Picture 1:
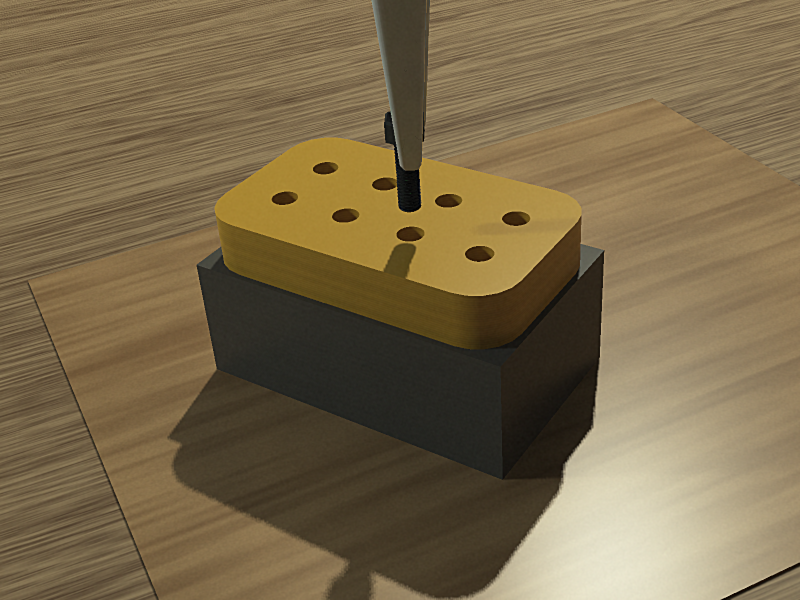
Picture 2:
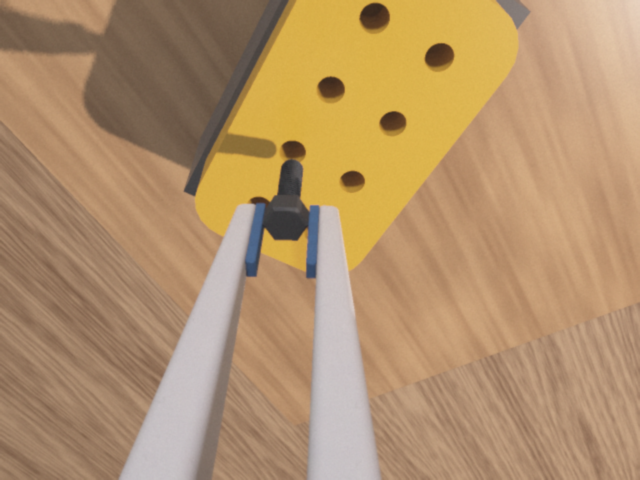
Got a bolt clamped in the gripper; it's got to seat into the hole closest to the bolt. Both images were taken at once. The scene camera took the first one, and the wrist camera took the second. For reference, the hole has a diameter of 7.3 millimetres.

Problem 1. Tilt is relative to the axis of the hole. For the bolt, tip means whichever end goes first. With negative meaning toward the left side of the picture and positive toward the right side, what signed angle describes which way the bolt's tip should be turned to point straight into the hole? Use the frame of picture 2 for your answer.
-2°
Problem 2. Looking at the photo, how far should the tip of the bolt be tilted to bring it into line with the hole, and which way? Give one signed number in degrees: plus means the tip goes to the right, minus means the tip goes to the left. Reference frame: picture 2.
-2°
